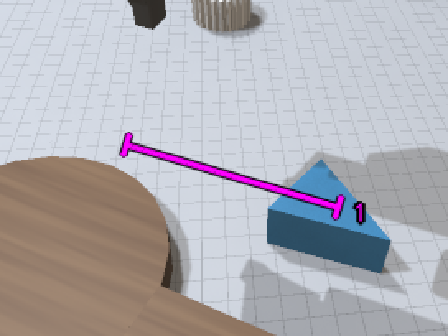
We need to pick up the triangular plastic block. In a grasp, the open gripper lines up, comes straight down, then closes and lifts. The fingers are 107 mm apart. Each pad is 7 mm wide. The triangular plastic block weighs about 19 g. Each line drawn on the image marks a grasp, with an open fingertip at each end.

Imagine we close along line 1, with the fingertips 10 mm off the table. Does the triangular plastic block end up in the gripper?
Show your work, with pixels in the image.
Open fingertips: (126, 144) and (338, 207)
Way in: a finger hits the triangular plastic block at (341, 195).
Answer: No
